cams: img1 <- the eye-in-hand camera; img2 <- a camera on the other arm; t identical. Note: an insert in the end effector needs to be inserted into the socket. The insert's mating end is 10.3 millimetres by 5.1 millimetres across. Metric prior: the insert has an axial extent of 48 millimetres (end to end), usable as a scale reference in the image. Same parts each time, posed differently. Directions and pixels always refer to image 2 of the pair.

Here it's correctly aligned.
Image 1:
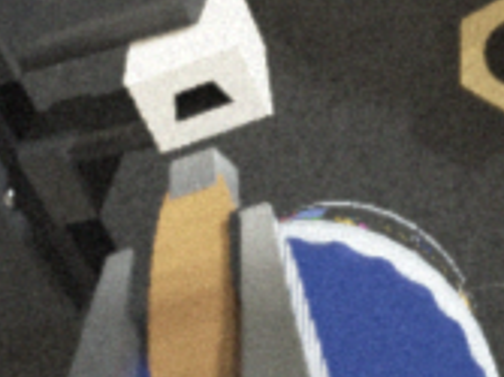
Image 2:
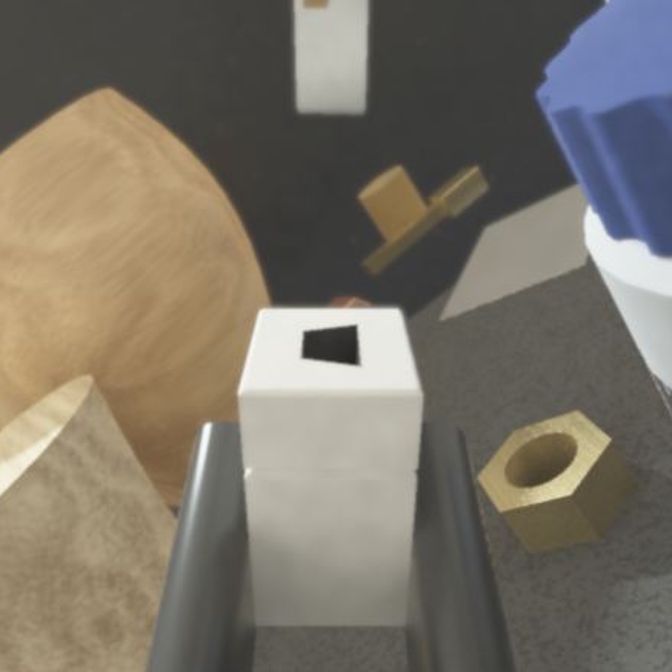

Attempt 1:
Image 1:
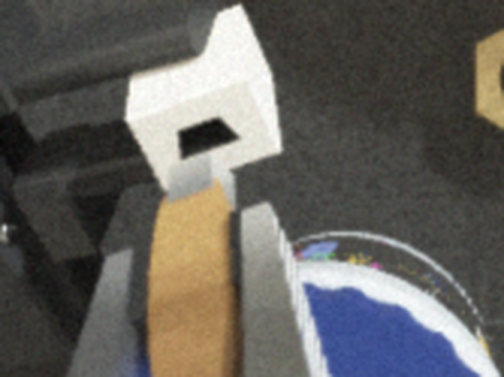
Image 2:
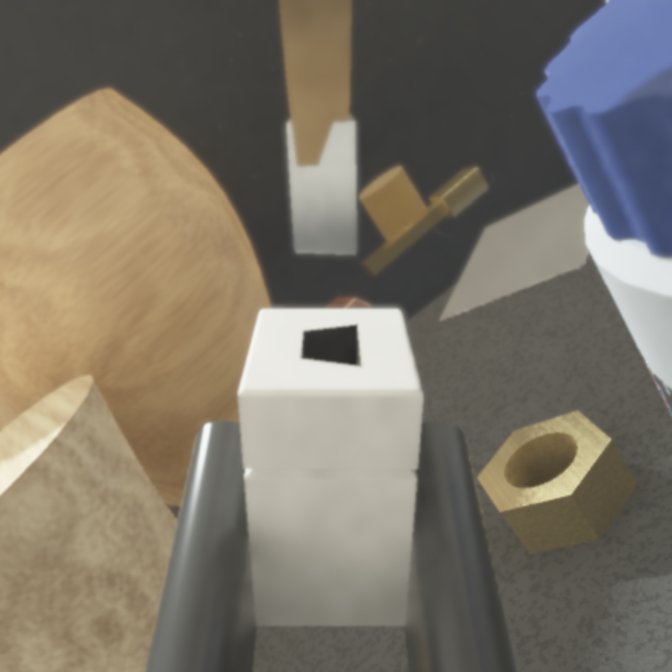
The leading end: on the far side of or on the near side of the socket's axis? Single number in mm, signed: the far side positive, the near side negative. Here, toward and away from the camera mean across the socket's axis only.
-1.4
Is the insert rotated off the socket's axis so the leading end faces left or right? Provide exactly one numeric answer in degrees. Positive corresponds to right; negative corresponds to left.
2
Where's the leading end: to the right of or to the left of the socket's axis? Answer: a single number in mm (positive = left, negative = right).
0.4
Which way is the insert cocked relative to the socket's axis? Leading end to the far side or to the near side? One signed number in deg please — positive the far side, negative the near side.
-2
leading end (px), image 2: (325, 242)

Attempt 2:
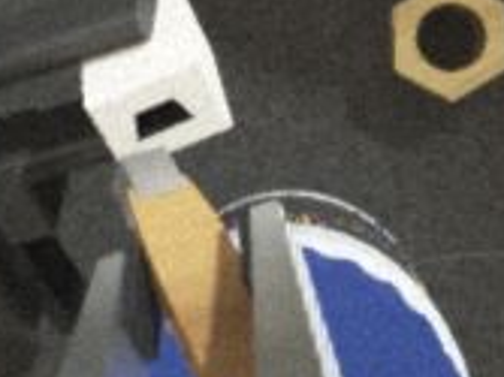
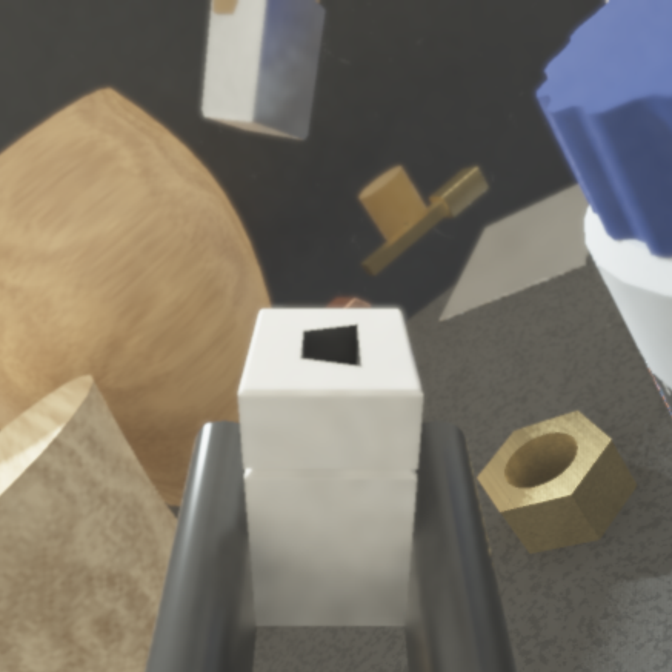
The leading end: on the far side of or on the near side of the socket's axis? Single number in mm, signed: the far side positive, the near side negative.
-1.8
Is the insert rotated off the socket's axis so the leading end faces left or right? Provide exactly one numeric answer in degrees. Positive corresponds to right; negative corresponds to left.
-10
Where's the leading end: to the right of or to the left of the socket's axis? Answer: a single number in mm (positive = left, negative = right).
6.2
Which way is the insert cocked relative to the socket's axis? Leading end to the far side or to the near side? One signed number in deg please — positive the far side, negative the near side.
-10
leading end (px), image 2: (252, 127)

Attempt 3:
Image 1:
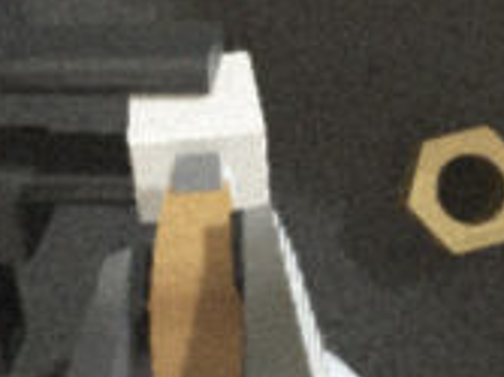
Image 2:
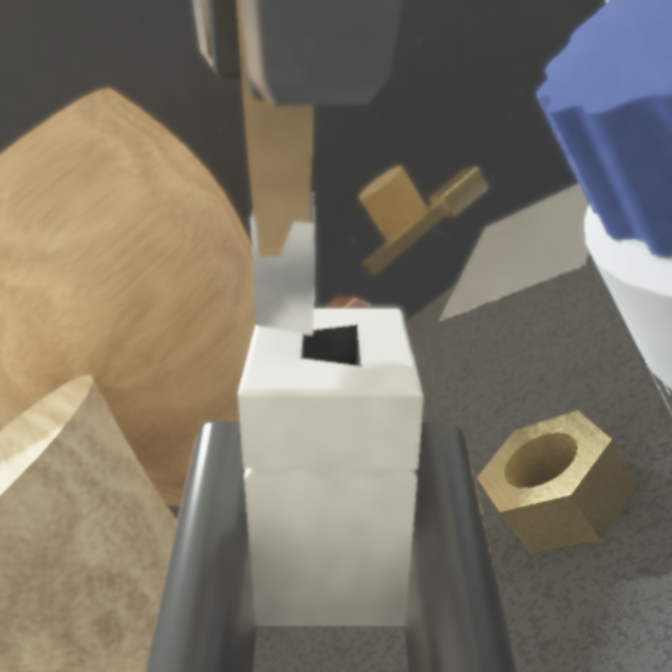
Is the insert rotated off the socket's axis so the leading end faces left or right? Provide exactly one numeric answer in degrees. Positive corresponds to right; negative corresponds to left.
-1
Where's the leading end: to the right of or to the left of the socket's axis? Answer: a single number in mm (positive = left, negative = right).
4.1
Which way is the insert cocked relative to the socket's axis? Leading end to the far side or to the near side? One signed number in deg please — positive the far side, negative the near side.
3
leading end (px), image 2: (286, 312)
